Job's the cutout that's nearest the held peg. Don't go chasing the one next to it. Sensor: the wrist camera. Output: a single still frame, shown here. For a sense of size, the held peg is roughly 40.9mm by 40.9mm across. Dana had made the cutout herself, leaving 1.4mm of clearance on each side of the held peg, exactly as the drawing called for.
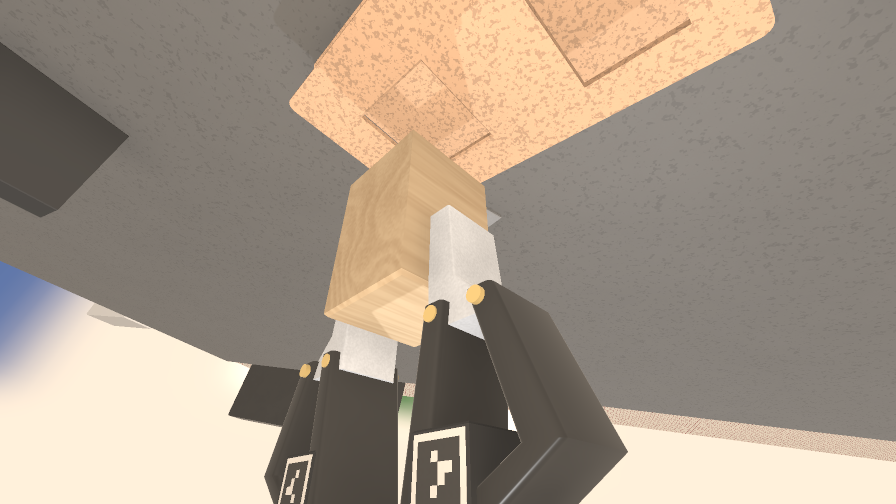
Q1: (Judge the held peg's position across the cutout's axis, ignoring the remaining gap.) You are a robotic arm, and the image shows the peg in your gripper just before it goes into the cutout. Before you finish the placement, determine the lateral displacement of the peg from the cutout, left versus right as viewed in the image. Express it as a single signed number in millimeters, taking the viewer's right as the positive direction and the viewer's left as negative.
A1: +5.0 mm

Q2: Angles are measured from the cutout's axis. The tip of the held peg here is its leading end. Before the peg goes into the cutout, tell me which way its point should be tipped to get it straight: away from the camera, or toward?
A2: Toward

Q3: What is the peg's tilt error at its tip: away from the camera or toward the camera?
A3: The tip is off by 6° away from the camera.

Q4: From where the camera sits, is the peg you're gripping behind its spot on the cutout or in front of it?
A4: Behind

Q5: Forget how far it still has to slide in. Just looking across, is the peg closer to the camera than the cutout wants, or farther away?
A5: farther away

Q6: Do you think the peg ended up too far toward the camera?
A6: No

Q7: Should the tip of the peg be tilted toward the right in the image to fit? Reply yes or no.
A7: yes

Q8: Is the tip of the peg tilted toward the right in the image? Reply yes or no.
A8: no

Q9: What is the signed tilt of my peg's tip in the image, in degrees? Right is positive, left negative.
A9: -10°
